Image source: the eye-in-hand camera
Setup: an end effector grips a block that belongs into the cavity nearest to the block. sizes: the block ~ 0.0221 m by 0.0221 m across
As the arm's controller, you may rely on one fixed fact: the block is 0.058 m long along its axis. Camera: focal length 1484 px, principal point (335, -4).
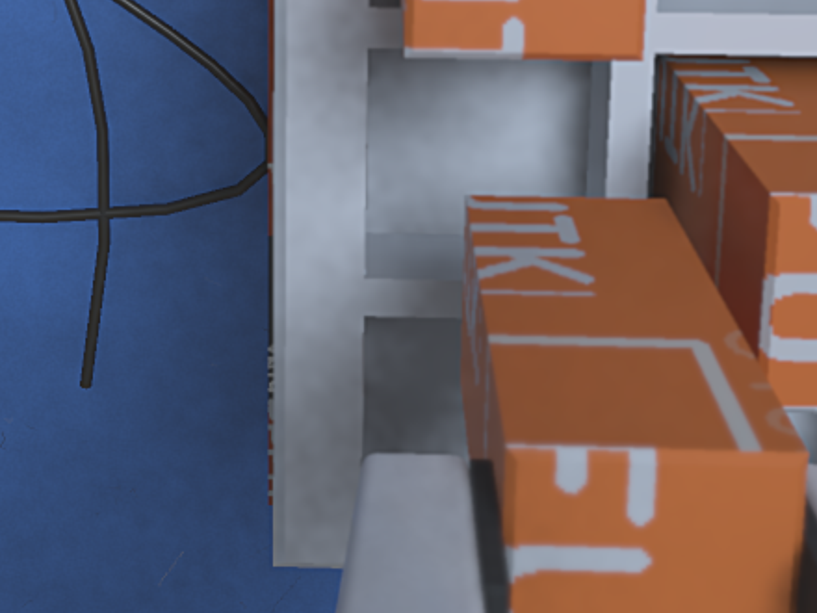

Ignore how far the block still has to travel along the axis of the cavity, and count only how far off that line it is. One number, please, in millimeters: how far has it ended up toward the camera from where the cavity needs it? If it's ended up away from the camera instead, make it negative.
-10.5 mm

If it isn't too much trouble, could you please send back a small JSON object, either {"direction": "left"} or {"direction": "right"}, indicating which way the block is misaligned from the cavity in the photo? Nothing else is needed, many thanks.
{"direction": "right"}

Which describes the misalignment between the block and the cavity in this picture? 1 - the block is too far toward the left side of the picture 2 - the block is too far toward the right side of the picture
2
